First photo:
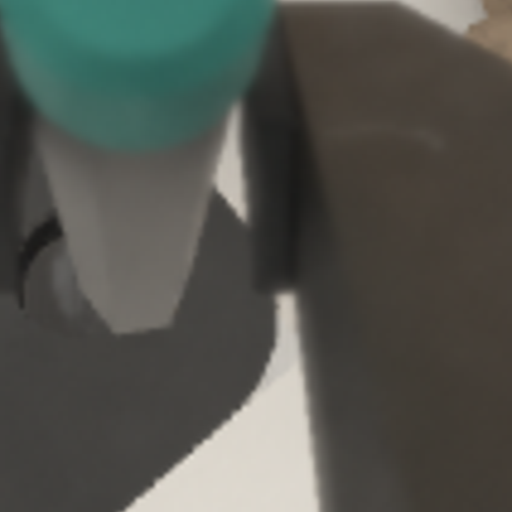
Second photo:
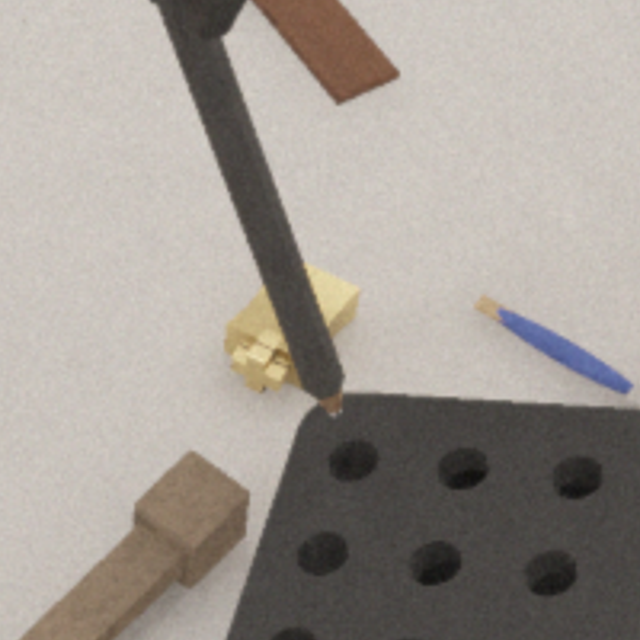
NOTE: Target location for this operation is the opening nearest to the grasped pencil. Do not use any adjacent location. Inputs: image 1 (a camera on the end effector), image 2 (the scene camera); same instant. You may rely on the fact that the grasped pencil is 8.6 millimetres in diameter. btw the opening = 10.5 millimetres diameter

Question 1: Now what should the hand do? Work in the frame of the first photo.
Shift the grasped pencil 5.3 mm left and 2.1 mm up in the image. Then slide it straight in.
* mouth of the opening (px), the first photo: (73, 269)
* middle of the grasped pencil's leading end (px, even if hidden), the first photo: (135, 289)
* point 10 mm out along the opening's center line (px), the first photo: (70, 260)
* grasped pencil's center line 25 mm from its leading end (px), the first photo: (135, 265)
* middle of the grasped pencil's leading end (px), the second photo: (337, 417)
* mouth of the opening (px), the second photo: (352, 460)
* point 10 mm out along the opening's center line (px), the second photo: (340, 429)
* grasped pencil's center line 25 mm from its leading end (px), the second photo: (306, 335)
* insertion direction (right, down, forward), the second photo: [0.29, 0.62, 0.73]
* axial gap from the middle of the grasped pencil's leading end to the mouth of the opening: 7.4 mm
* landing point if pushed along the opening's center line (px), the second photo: (345, 440)
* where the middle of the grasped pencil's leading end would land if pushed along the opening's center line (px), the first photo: (135, 296)
